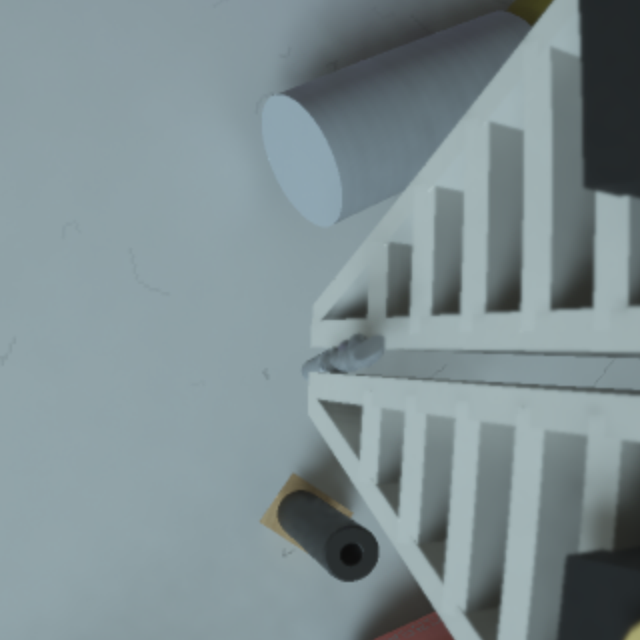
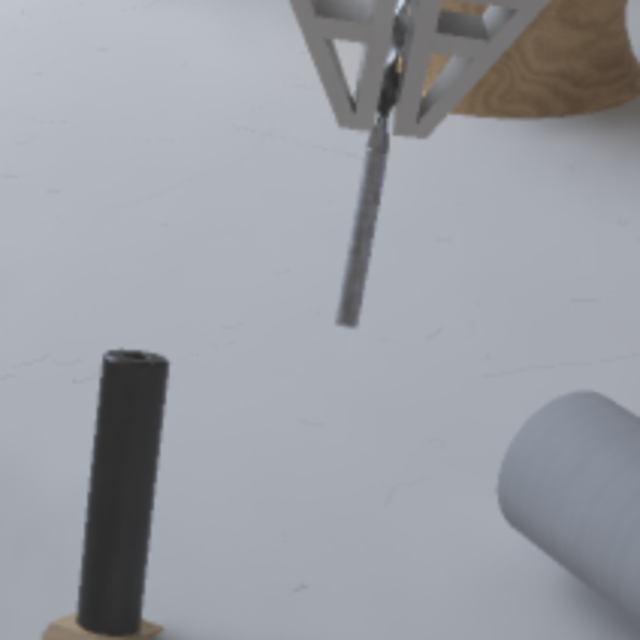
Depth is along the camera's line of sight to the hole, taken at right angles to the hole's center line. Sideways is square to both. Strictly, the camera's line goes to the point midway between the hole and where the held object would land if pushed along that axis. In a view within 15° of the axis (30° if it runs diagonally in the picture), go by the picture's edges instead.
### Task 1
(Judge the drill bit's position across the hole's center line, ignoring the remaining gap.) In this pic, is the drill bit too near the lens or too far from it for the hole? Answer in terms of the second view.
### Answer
Too far

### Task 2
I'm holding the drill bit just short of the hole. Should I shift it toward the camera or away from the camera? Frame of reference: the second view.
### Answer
I should shift it toward the camera.

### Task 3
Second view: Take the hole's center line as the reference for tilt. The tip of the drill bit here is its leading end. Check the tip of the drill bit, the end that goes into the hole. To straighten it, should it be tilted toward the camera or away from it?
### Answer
Away from it

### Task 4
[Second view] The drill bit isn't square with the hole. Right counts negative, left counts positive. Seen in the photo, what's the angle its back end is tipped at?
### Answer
-2.7°

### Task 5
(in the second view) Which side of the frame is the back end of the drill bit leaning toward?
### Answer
Right

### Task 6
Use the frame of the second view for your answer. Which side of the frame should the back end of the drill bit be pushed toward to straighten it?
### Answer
Left

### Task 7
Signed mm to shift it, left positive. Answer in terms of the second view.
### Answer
26.0 mm

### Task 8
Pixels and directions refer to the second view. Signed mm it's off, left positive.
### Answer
-26.0 mm

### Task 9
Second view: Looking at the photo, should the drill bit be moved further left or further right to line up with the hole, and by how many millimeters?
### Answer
Further left, 26.0 mm
